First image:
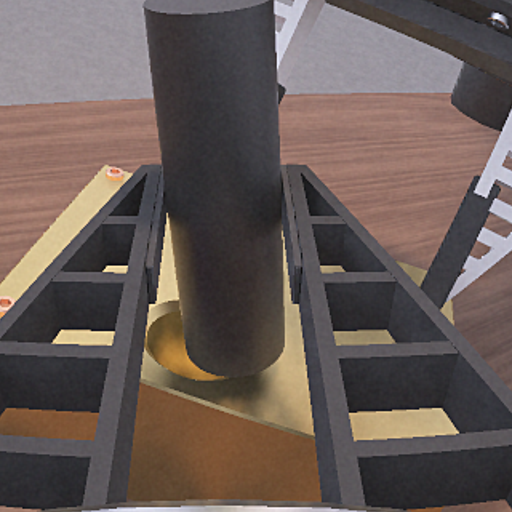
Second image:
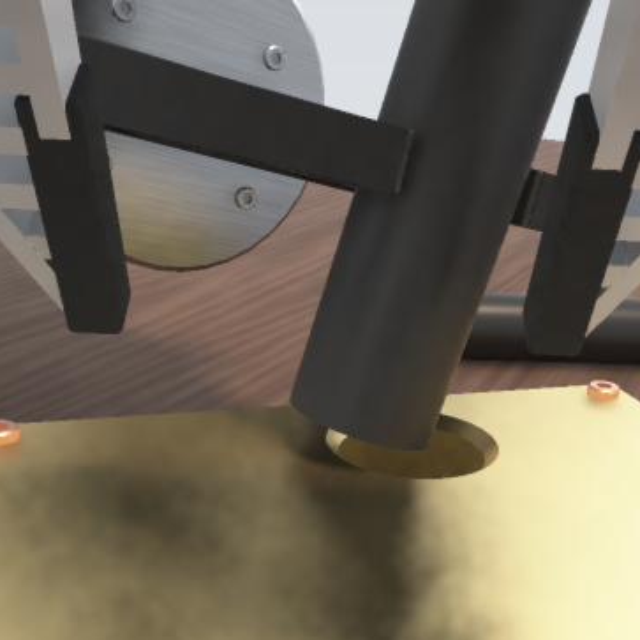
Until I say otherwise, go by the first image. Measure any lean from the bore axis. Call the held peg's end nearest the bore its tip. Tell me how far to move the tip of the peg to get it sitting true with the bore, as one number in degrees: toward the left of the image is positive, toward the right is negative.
17°
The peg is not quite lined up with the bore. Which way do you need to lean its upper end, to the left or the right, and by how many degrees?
To the right, 17°
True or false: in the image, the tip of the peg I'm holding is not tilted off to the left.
True
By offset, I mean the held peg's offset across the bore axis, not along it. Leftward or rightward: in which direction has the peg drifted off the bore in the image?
Rightward
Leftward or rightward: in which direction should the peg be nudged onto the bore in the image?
Leftward
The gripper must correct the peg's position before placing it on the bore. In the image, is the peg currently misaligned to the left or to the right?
To the right
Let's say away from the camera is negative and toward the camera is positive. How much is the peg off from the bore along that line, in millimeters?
+2 mm
